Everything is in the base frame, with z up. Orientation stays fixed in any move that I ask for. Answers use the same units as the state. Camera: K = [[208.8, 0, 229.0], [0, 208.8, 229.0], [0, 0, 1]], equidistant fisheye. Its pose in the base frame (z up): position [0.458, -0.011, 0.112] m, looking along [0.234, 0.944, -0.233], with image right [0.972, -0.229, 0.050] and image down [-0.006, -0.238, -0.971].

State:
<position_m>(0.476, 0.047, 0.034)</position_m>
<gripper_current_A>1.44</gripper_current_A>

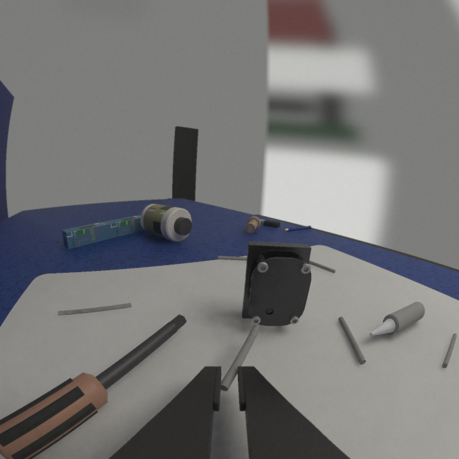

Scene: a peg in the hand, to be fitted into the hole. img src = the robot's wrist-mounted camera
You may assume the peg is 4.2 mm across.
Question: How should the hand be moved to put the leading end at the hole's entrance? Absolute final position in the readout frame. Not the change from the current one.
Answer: (0.488, 0.058, 0.036)

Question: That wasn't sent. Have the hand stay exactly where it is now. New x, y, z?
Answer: (0.476, 0.047, 0.034)
